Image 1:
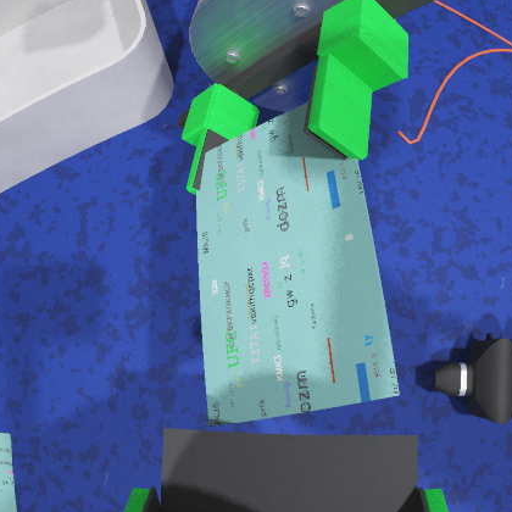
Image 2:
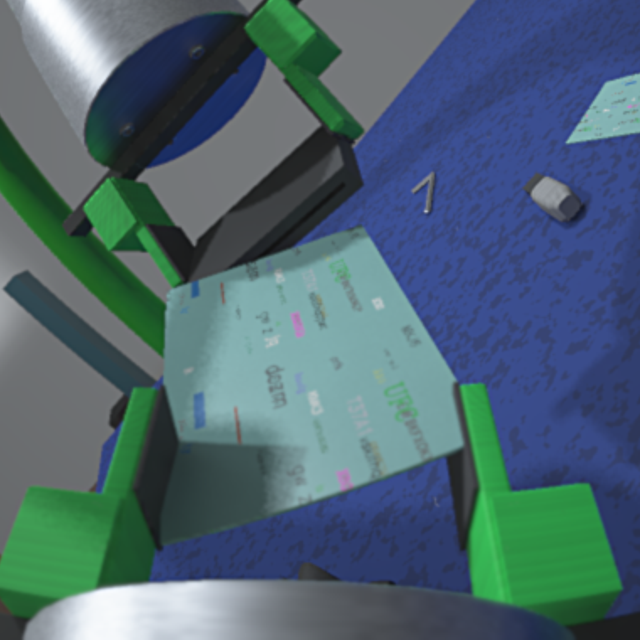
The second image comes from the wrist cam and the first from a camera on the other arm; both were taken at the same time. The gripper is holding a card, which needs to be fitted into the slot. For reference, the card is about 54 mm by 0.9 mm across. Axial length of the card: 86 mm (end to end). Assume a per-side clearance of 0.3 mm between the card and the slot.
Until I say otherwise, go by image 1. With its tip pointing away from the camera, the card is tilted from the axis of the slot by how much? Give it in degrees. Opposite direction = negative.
-1

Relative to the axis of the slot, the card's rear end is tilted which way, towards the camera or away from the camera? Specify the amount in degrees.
Away, 1°

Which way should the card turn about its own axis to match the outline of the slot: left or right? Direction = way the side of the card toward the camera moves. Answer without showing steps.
Right

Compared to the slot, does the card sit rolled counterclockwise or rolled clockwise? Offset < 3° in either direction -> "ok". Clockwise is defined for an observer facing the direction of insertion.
Clockwise

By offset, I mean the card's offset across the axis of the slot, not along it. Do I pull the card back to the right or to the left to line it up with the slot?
left

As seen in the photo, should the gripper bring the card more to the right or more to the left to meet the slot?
It should bring it more to the left.
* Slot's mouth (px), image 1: [289, 434]

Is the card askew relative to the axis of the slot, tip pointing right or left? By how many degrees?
Right, 8°
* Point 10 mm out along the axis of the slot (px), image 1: [290, 394]
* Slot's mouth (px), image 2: [269, 249]
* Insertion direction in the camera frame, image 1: [-0.02, 0.96, -0.28]
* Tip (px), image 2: [264, 259]
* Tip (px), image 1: [294, 414]
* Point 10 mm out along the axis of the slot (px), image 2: [269, 269]
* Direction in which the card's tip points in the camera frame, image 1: [0.12, 0.95, -0.30]
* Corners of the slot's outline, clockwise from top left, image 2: [201, 304], [340, 183], [344, 187], [205, 308]

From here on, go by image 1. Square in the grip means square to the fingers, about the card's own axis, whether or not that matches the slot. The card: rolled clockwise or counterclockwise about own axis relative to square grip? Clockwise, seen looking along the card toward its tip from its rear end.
Counterclockwise
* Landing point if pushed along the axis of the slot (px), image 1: [293, 434]

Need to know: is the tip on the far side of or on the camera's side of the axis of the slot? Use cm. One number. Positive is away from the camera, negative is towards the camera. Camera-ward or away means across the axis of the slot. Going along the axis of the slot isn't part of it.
-0.1
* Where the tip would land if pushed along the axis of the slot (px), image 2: [264, 249]
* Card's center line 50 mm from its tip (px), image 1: [273, 227]

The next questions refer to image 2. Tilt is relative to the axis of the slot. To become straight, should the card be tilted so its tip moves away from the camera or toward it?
It should be tilted so its tip moves toward the camera.

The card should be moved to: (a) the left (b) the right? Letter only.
b
